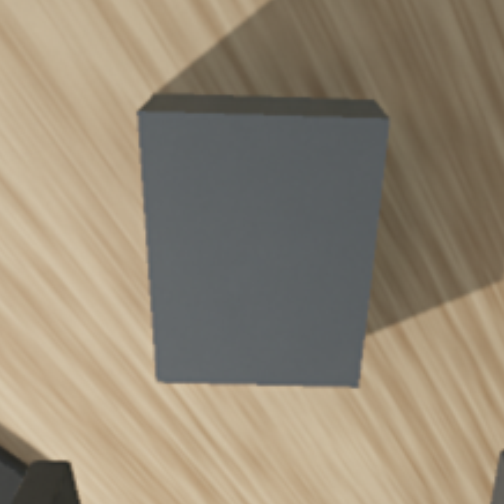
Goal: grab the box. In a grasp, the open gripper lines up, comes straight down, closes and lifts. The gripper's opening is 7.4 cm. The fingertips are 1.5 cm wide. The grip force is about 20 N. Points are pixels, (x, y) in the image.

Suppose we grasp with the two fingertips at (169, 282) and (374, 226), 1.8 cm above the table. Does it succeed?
No
